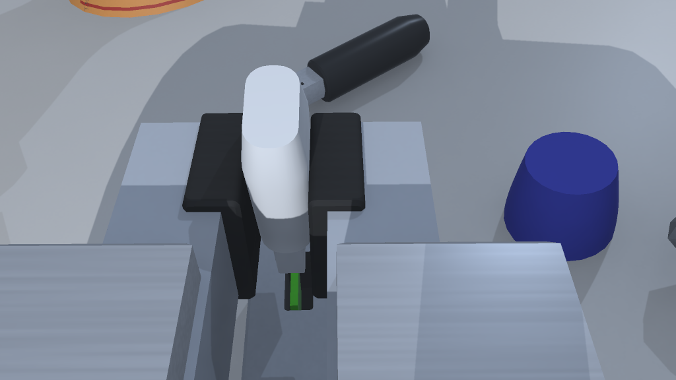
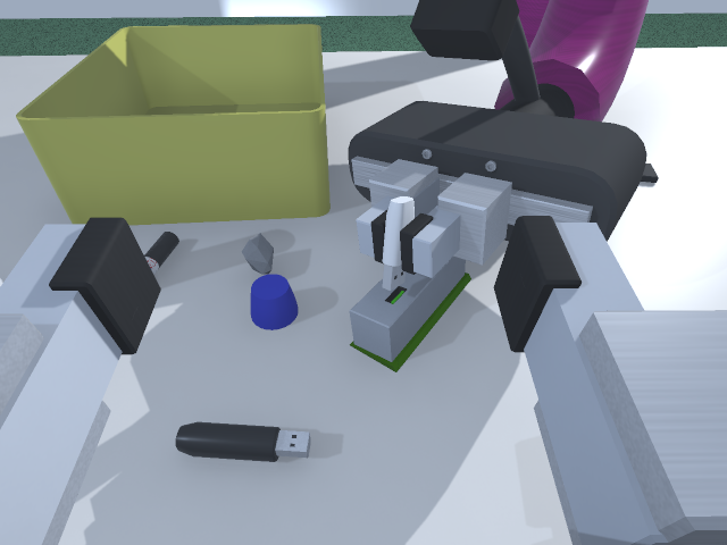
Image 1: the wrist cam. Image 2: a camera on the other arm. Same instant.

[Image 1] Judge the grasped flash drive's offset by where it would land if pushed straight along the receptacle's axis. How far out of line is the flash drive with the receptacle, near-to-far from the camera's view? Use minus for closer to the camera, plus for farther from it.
+2.7 mm
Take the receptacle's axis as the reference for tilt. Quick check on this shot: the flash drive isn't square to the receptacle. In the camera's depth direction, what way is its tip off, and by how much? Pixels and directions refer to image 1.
Away from the camera, 15°
